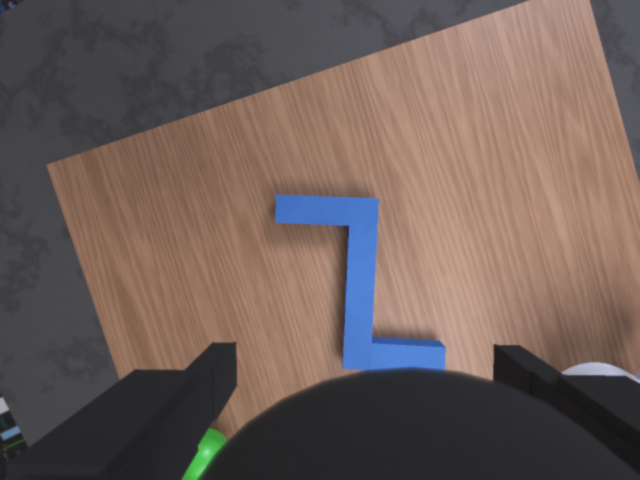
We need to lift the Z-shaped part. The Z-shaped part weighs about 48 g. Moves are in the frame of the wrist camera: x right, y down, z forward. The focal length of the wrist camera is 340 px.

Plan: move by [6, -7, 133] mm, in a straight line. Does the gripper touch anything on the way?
Yes

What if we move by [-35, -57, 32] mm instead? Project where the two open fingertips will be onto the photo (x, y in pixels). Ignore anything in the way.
[178, 219] and [381, 218]

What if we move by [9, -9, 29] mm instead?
[270, 321] and [479, 322]

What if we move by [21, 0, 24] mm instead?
[296, 344] and [512, 346]

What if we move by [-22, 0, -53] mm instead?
[80, 449] and [514, 459]

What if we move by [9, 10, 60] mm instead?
[278, 342] and [452, 344]
